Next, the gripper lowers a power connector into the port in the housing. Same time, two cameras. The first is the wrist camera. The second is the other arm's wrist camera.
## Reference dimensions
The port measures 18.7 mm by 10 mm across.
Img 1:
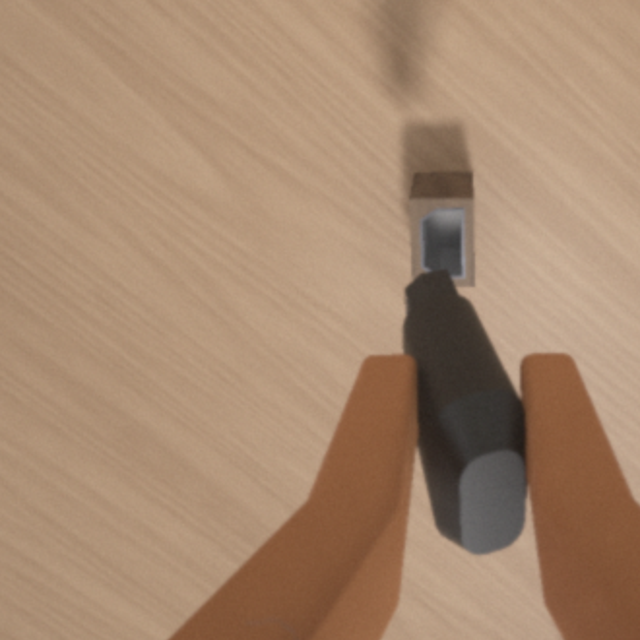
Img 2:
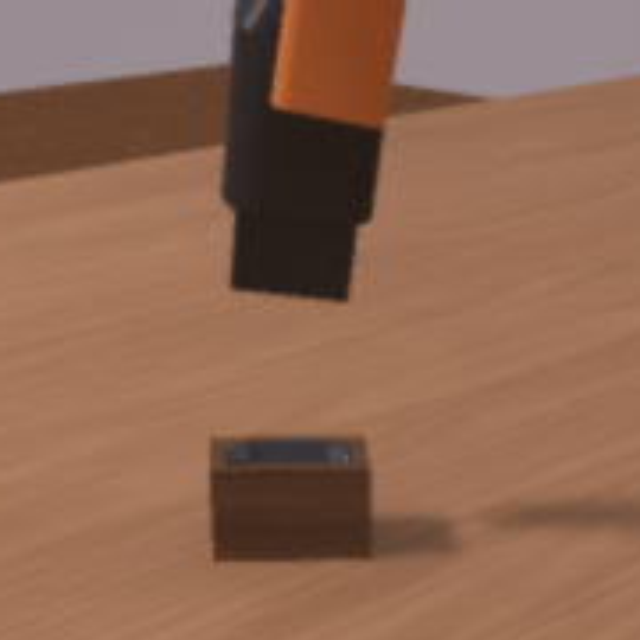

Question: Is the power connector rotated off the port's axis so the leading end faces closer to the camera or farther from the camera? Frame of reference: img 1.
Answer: Farther

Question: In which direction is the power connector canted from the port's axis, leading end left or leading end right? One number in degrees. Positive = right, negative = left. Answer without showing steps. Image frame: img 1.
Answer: -15

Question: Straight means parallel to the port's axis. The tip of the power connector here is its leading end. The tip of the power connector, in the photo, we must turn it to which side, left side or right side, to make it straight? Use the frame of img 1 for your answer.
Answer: right

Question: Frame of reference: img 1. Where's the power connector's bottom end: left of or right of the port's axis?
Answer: Left

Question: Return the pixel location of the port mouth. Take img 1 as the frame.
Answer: (442, 243)

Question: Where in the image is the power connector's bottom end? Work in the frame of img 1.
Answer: (426, 312)

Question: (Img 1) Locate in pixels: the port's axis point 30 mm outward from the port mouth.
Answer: (437, 327)

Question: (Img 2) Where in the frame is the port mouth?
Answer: (289, 452)

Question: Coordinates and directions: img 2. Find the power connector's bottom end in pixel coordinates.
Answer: (288, 281)

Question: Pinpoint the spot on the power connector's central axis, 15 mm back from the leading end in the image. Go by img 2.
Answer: (298, 189)

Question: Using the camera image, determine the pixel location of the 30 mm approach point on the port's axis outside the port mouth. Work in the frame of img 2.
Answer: (284, 261)

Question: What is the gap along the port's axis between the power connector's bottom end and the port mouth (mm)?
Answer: 26.3

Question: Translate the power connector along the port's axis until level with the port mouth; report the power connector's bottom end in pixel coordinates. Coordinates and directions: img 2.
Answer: (293, 447)

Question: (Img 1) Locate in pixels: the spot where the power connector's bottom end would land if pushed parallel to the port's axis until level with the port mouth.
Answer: (433, 241)
